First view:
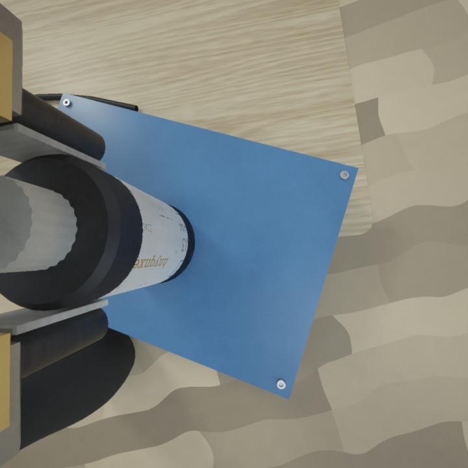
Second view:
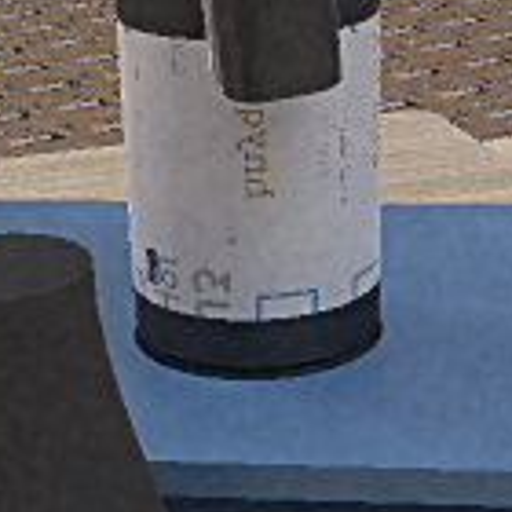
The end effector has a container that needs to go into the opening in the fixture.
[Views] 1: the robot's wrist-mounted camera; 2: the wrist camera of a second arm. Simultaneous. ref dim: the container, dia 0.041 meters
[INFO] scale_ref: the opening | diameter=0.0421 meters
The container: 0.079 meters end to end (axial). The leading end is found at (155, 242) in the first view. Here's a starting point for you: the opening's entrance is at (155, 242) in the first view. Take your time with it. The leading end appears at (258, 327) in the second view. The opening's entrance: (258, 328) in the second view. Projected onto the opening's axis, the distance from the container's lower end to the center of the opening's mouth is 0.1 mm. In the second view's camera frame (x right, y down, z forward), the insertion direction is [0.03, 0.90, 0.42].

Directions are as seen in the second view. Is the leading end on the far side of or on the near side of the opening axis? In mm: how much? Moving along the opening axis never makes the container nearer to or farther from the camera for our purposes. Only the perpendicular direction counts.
Near side, 0.1 mm
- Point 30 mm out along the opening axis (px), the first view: (123, 238)
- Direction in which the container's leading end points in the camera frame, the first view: [0.12, 0.09, 0.99]
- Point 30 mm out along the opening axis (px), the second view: (252, 157)
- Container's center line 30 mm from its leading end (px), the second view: (253, 156)
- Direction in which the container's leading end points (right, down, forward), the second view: [0.03, 0.90, 0.42]
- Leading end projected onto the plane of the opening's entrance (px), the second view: (258, 328)
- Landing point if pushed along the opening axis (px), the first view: (155, 242)
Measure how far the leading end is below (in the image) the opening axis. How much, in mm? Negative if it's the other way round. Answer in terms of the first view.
0.1
